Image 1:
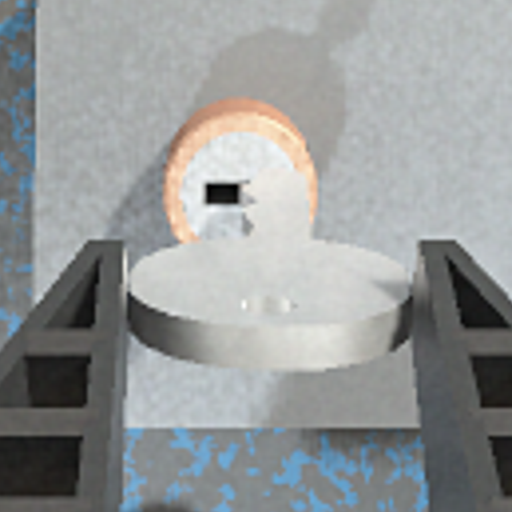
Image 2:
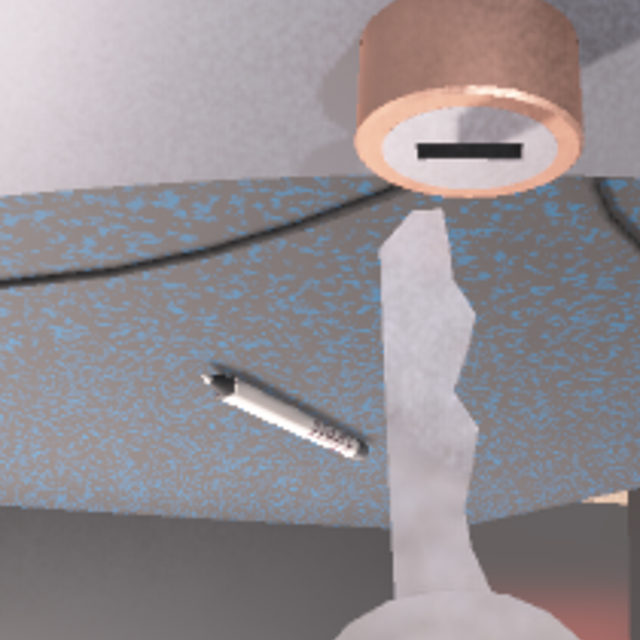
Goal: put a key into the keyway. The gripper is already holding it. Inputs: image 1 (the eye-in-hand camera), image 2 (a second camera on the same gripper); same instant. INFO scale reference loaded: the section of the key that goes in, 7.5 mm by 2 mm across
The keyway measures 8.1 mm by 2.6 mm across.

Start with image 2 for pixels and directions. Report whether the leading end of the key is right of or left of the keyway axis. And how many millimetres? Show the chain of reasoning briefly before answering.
Leading end at [427, 215], keyway at [469, 150]
Gap along the axis ≈ 4.2 mm
Pushed straight in, it lands at [428, 167]
Its miss has a component of 41.6 px left
Scale that way ≈ 12.8 px/mm
Offset = 41.6 / 12.8 = 3.2 mm
So: 3.2 mm left

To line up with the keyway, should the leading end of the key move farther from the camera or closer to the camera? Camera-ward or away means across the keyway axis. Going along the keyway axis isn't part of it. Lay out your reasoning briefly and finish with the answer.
Image 2: leading end at [427, 215], keyway at [469, 150]
Image 1: leading end at [271, 177], keyway at [240, 193]
Let g be the gap along the axis, d the offset away from image 2's camera, and s the offset to the right in image 2
s ≈ -3.2 mm
In image 2 it looks 5.0 mm out along the axis: 0.88 g + 0.48 d + 0.01 s = 5.0
In image 1 it looks -1.3 mm out along the axis: 0.24 g - 0.96 d - 0.12 s = -1.3
Solving: g = 4.2 mm, d = 2.8 mm
So: Closer

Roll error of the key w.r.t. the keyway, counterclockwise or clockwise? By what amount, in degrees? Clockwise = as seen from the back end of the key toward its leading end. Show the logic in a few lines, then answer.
Across its leading end, its midline runs from [413, 215] to [442, 214]
Matched to the keyway, that would run from [413, 215] to [442, 214]
So it's rolled about 0°
So: 0°

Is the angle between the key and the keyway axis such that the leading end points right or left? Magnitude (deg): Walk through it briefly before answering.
Leading end at [427, 215]
30 mm back along its center line: [448, 606]
If it were straight, that would be at [425, 607]
The difference has a component of 23.7 px right
At about 14.02 px/mm, that's 23.7 / 14.02 = 1.7 mm
Its back end leans asin(1.7 / 30) = 3° that way, so its leading end points left
So: 3° left

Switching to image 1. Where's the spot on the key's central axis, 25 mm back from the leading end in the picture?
[270, 242]

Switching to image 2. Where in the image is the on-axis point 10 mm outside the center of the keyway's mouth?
[470, 270]

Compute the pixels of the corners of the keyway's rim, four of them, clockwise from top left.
[416, 142], [524, 143], [521, 159], [417, 158]

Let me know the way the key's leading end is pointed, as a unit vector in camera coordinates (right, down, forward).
[-0.06, -0.98, 0.17]

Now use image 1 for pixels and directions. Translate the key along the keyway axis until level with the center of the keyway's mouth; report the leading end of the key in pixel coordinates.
[269, 168]
